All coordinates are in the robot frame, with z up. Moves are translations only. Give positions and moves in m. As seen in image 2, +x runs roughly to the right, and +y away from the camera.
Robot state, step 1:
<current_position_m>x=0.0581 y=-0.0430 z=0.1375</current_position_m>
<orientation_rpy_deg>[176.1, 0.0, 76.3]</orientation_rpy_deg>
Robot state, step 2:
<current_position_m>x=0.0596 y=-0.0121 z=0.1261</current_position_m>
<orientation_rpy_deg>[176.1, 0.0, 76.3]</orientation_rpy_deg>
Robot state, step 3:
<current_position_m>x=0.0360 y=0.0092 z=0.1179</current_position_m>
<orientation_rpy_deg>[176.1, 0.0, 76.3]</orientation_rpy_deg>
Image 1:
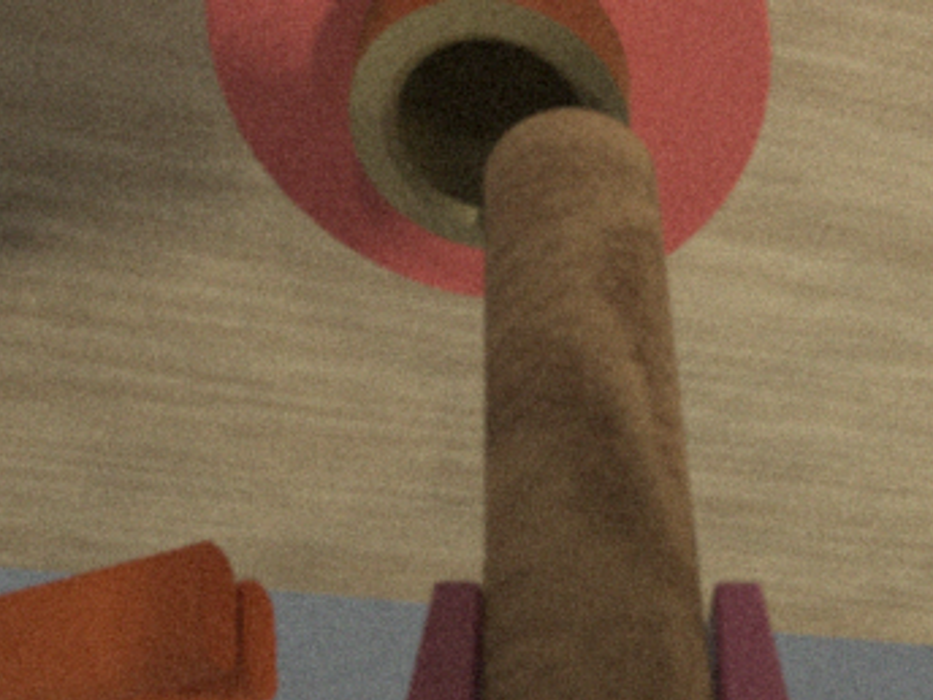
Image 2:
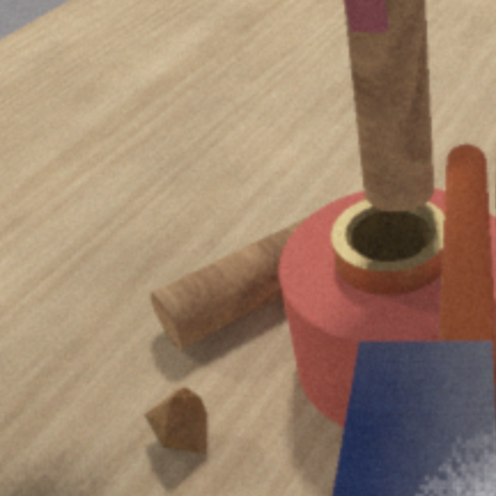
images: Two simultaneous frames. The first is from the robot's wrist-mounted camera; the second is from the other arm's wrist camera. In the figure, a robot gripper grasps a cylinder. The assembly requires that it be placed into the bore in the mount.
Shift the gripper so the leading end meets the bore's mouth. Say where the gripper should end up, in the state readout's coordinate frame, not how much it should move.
x=0.0331 y=-0.0003 z=0.1103
